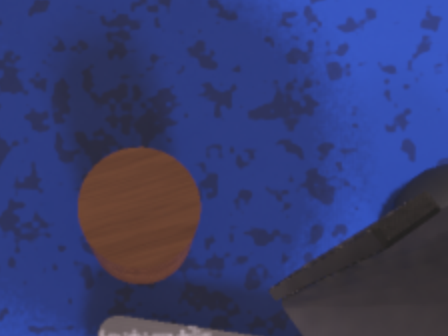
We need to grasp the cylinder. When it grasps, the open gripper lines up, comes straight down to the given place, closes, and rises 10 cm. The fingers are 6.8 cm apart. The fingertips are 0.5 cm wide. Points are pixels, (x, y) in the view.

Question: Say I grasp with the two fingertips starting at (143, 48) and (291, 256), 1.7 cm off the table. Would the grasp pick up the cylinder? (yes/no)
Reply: no
